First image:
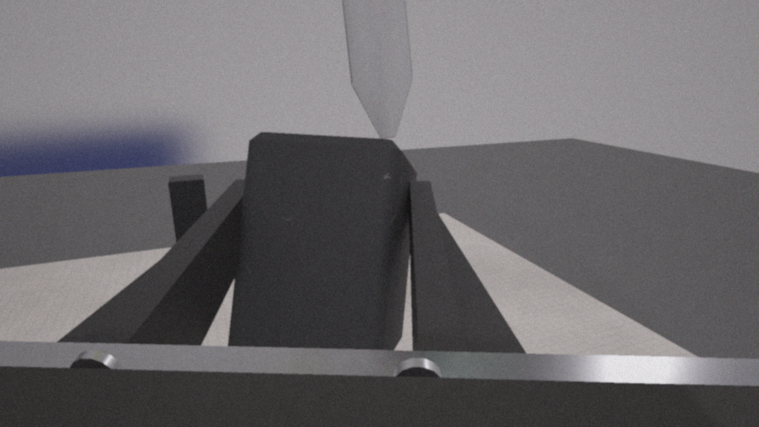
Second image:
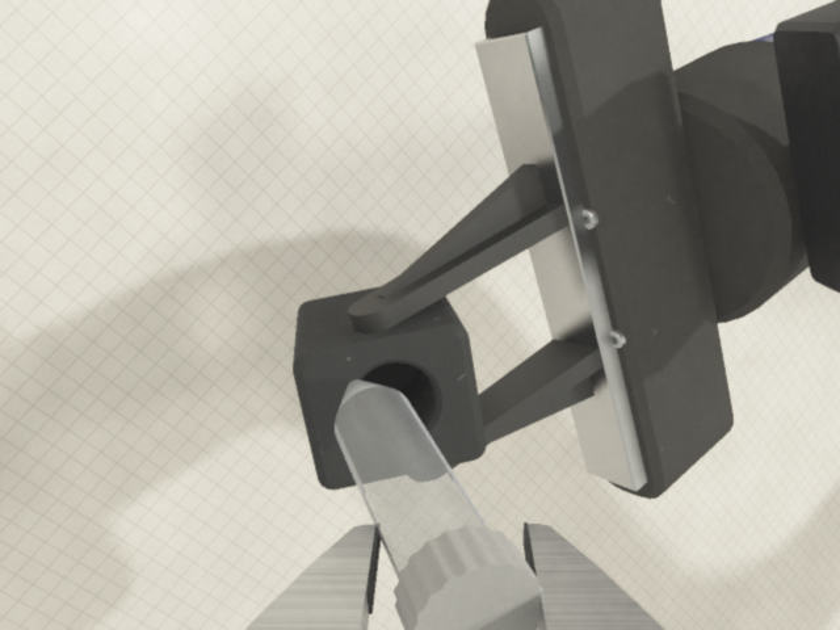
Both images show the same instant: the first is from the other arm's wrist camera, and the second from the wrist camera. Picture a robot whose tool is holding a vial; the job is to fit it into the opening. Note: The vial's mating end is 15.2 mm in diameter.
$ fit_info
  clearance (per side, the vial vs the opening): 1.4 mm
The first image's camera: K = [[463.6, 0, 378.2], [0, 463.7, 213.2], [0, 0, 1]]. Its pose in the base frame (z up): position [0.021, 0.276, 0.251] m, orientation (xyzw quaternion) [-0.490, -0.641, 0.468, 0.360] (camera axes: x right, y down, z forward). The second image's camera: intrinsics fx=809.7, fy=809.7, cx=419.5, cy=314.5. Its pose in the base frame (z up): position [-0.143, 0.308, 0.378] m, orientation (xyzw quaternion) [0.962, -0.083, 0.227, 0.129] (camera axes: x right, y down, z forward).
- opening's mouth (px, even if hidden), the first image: (350, 150)
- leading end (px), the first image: (387, 137)
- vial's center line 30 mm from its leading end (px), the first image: (374, 12)
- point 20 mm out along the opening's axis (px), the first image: (358, 66)
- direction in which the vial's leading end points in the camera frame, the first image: [0.11, 0.99, 0.11]
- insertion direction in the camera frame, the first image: [-0.09, 0.99, -0.04]
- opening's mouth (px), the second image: (395, 403)
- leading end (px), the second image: (355, 388)
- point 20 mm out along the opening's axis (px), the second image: (405, 444)
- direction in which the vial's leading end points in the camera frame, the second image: [-0.32, -0.39, 0.86]
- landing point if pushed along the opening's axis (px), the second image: (354, 379)
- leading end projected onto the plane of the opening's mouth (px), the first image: (386, 157)

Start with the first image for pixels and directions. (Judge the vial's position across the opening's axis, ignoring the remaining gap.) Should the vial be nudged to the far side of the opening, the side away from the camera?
No

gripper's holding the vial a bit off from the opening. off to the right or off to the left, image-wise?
to the right

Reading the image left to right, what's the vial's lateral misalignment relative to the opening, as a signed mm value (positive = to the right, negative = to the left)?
+8.6 mm

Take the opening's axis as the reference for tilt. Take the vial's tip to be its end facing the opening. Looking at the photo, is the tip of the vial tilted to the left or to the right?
To the right.

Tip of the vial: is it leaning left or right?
Right.

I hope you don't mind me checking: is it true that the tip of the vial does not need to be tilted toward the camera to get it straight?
No

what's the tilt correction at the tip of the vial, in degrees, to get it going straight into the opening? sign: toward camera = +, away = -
+8°

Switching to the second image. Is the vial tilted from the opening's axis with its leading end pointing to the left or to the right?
left

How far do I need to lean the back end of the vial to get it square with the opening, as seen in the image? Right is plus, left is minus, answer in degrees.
-10°

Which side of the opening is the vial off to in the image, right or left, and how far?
Left, 7.5 mm

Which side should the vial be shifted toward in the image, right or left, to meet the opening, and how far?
Right, 7.5 mm
